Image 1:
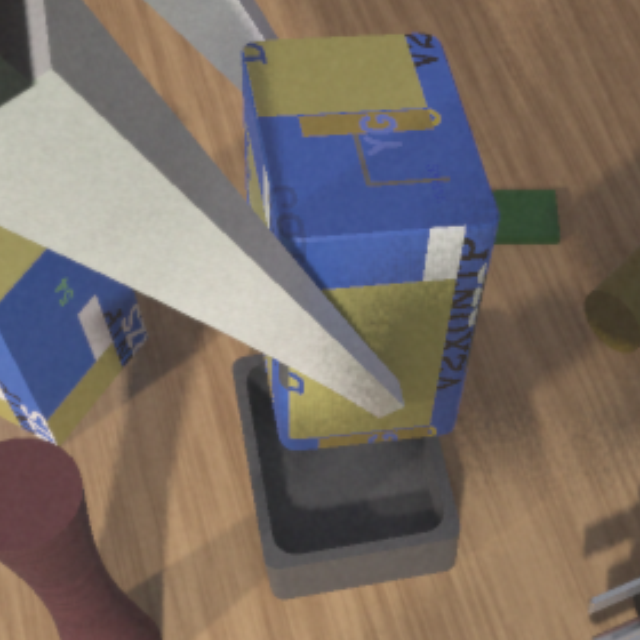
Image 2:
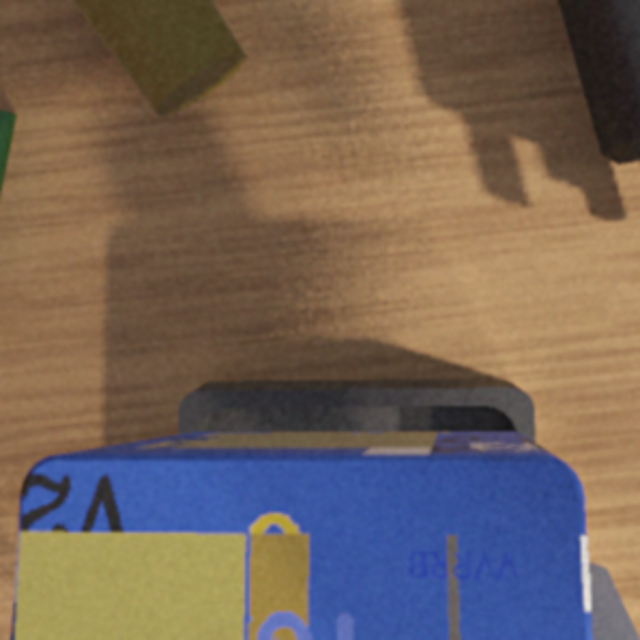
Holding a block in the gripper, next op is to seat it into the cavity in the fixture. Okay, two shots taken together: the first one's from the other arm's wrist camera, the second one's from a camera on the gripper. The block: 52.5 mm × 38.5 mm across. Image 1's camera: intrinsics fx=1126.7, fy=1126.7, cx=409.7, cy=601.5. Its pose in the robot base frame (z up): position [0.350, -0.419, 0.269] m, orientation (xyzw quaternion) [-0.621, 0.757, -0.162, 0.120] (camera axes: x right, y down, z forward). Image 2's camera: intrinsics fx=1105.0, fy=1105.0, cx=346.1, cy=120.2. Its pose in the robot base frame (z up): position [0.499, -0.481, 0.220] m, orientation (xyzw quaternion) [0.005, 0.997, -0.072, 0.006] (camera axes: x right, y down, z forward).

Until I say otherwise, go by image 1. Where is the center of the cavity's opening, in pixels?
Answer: (342, 444)
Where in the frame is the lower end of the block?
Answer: (349, 350)
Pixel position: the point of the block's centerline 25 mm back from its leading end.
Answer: (355, 267)
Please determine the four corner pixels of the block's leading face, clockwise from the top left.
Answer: (250, 273), (407, 260), (455, 432), (284, 451)
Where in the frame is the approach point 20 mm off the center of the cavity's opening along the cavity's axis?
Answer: (339, 401)
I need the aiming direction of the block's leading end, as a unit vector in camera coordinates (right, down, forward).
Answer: [-0.10, 0.48, 0.87]
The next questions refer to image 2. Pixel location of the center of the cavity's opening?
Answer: (357, 533)
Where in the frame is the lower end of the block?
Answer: (353, 574)
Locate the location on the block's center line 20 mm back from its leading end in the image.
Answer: (338, 600)
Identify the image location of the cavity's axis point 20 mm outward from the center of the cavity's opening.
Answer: (356, 562)
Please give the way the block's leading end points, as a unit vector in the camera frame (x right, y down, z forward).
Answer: [0.10, 0.24, 0.97]
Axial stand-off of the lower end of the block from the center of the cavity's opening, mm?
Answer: 39.1 mm
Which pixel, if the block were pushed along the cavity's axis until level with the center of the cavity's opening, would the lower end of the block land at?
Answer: (354, 515)
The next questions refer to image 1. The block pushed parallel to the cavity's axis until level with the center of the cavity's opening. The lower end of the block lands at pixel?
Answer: (354, 441)
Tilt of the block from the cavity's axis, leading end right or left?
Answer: left
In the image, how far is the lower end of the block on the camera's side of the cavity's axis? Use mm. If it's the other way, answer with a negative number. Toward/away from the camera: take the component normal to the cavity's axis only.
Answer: -0.8
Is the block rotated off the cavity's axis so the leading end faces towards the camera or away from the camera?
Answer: towards
